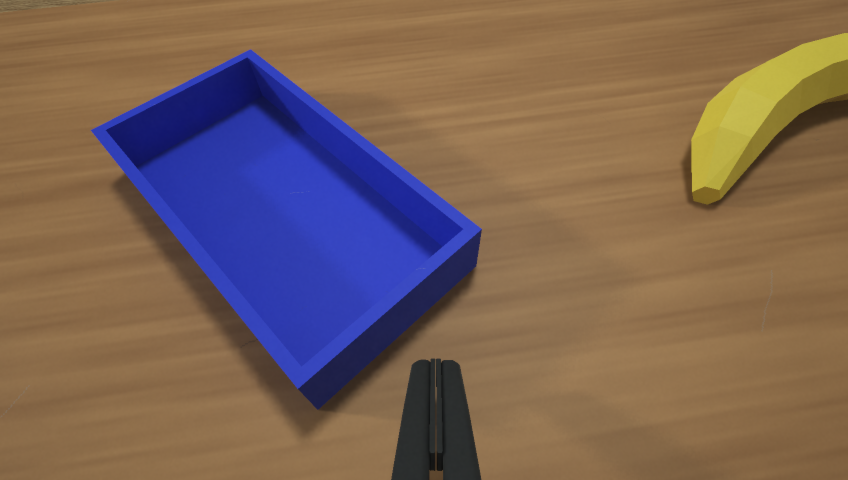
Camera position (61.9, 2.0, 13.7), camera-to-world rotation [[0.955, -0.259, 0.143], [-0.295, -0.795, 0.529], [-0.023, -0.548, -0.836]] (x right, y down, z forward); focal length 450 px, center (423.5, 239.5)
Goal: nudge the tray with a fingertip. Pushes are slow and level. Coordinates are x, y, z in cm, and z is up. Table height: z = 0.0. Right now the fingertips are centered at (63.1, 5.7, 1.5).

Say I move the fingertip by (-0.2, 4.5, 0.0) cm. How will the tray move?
It slides, and turns counterclockwise by about 10° (seen from above).

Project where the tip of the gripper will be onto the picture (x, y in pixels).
(387, 238)

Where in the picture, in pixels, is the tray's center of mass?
(281, 202)
